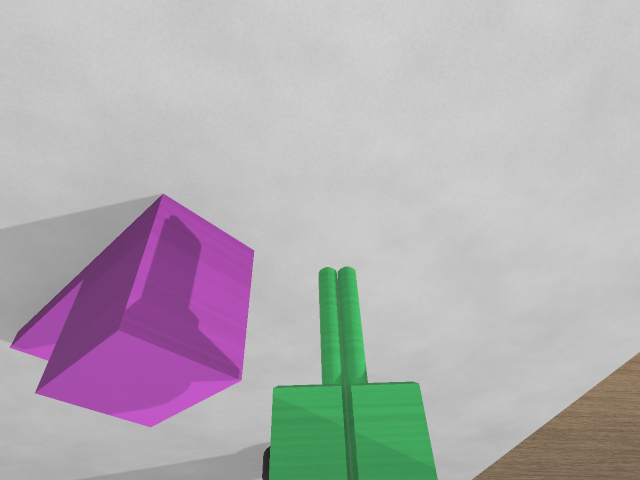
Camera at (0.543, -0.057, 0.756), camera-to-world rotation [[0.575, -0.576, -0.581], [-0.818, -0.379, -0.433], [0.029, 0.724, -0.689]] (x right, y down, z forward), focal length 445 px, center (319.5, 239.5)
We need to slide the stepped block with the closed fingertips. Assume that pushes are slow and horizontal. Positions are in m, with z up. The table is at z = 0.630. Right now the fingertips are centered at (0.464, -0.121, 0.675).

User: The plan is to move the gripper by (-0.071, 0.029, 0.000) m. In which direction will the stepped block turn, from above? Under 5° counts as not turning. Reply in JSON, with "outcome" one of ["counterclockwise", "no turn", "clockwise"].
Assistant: {"outcome": "no turn"}

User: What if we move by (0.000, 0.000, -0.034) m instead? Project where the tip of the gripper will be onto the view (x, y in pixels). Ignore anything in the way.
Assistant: (331, 199)

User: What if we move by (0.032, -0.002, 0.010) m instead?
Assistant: (427, 245)

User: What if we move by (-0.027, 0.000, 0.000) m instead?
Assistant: (286, 322)
